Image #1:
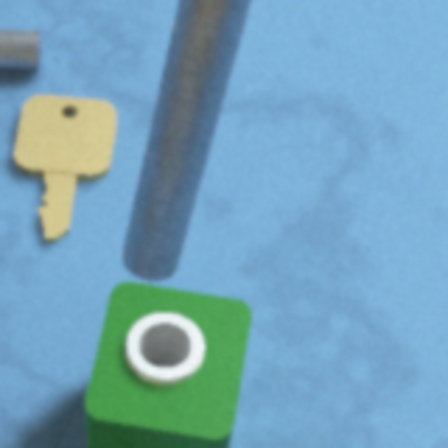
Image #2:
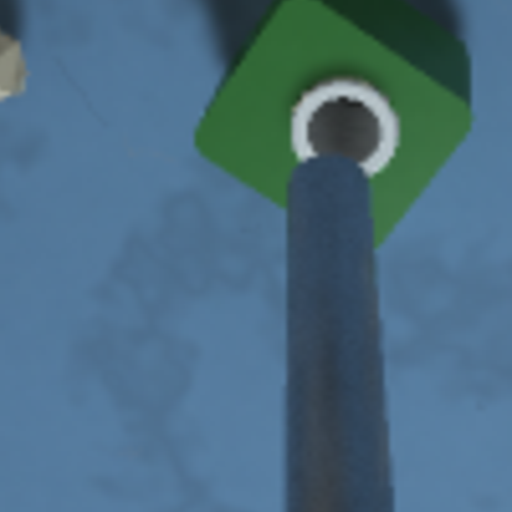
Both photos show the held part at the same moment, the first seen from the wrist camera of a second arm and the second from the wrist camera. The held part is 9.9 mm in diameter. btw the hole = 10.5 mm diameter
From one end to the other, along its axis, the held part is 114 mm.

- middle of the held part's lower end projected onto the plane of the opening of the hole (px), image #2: [346, 108]
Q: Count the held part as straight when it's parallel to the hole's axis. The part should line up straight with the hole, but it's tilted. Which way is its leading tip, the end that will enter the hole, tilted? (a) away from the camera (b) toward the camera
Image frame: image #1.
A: b
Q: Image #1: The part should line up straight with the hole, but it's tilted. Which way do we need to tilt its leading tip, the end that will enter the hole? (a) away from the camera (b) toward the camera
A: a
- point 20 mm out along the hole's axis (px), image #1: [168, 288]
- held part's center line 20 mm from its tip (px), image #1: [172, 172]
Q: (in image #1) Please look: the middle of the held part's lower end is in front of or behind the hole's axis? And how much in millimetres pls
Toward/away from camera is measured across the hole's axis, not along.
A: 1.3 mm in front
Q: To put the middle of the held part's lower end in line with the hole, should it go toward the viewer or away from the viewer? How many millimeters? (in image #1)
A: 1.3 mm away
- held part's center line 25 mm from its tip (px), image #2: [333, 320]
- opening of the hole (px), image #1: [165, 345]
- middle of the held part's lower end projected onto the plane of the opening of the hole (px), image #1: [147, 350]
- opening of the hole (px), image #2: [344, 132]
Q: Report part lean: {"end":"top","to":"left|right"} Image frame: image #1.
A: {"end":"top","to":"right"}
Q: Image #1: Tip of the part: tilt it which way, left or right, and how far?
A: 9° to the right
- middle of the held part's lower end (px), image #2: [328, 187]
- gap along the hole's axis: 30.6 mm
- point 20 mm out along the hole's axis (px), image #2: [332, 184]
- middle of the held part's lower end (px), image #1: [149, 260]
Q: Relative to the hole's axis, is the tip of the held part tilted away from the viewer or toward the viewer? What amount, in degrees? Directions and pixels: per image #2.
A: 11 degrees toward
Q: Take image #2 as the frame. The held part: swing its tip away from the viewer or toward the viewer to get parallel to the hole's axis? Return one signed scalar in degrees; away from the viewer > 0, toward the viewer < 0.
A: 11
